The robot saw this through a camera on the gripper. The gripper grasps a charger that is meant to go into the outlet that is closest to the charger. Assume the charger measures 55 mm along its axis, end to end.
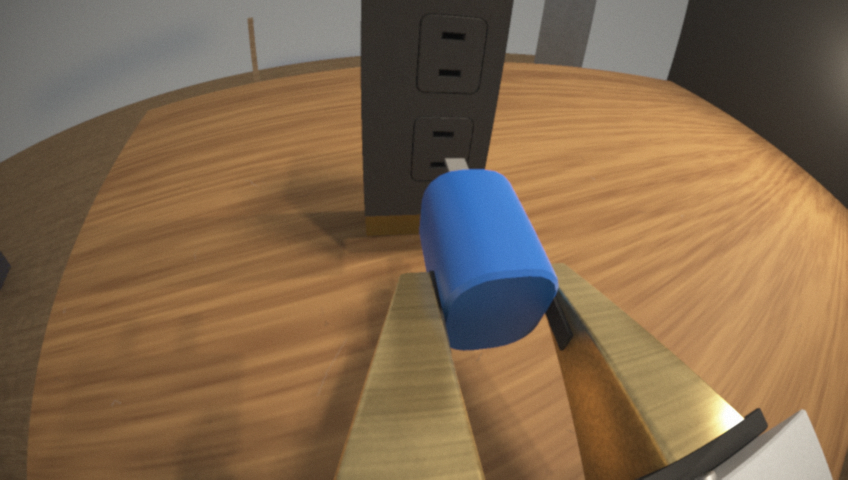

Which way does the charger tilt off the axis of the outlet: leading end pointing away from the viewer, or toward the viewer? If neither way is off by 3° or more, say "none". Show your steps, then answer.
If it were straight, the charger would be seen about 35° from end-on
It's seen about 37° from end-on
Its back end leans 37 - 35 = 2° away from the viewer, so its leading end points toward the viewer
Answer: none

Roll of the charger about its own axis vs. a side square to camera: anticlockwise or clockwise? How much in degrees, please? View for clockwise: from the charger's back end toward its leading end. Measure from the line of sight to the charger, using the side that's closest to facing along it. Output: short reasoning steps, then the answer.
Across its leading end, its midline runs from [442, 176] to [461, 176]
Square to the camera, that would run from [442, 179] to [460, 173]
So it's rolled about 22° clockwise
Answer: 22° clockwise

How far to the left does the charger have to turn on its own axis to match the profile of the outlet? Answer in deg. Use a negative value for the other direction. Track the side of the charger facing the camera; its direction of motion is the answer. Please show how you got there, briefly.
Across its leading end, its midline runs from [442, 176] to [461, 176]
Matched to the outlet, that would run from [442, 176] to [461, 176]
So it's rolled about 0°
Answer: 0

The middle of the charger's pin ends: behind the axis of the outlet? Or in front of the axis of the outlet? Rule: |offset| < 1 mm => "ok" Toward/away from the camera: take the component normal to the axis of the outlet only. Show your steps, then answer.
Leading end at [451, 176], outlet at [441, 150]
Gap along the axis ≈ 15.6 mm
Pushed straight in, it lands at [443, 153]
Its miss has a component of 3.6 px away from the viewer
Scale that way ≈ 2.33 px/mm
Offset = 3.6 / 2.33 = 1.5 mm
Answer: behind

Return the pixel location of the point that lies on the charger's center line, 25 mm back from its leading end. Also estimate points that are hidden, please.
[469, 227]

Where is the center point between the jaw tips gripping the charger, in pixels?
[485, 274]

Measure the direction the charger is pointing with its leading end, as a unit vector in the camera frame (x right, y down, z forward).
[-0.13, -0.70, 0.70]

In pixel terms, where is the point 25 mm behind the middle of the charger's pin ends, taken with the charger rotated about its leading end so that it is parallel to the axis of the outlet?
[469, 224]

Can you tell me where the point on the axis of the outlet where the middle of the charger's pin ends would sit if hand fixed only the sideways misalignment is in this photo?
[449, 172]
